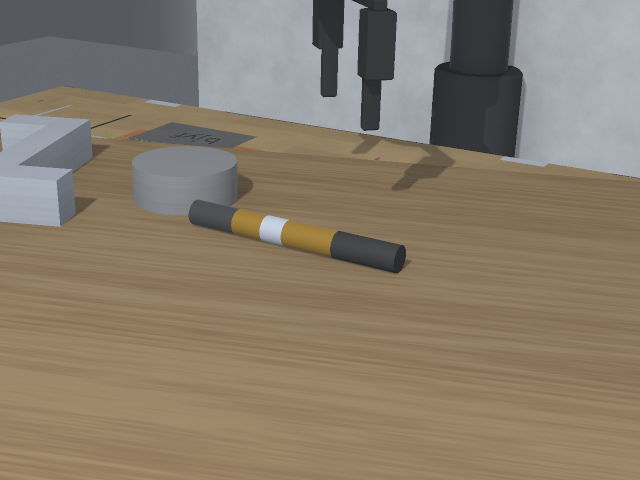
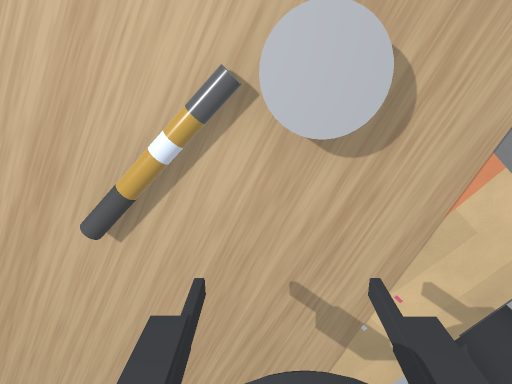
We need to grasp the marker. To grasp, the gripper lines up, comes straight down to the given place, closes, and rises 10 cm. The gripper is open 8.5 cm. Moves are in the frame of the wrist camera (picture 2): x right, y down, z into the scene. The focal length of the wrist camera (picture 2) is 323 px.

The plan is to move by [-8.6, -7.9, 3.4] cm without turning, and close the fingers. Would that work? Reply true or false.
true
